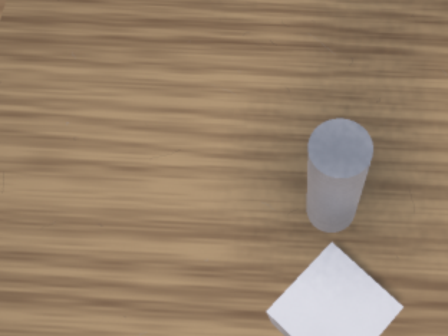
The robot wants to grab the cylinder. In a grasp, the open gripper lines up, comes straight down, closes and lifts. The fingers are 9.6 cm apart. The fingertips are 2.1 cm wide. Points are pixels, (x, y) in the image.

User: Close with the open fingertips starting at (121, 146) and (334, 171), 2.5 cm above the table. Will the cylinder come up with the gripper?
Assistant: No
